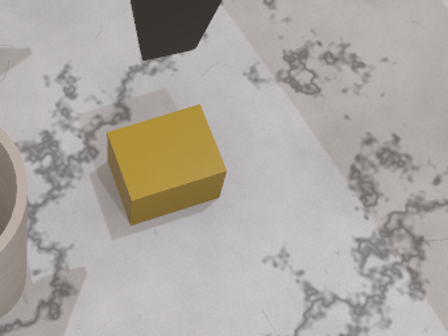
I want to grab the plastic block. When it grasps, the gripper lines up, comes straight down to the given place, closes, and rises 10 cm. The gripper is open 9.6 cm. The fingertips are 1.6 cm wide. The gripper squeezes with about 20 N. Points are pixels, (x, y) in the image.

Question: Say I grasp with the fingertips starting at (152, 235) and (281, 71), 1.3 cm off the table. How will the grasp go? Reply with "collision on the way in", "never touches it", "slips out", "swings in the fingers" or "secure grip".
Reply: slips out
